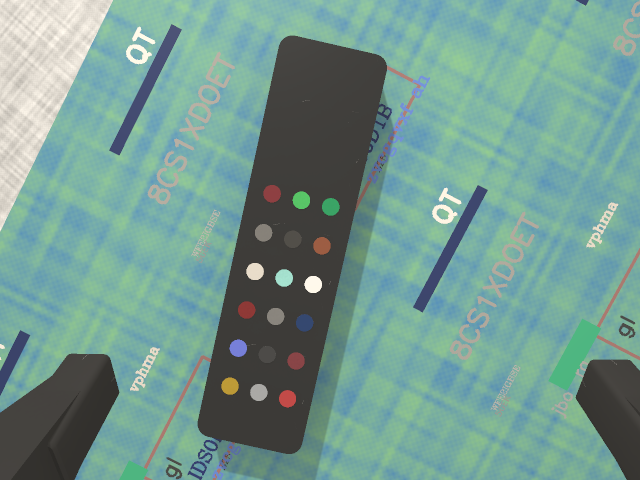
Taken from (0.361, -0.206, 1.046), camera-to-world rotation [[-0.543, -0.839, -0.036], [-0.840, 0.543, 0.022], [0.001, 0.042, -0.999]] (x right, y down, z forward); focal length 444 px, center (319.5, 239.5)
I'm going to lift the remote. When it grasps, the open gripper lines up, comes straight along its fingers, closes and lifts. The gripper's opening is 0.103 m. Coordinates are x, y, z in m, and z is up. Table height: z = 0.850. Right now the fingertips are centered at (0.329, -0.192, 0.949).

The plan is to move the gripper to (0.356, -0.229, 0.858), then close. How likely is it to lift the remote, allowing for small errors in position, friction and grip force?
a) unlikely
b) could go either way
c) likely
b
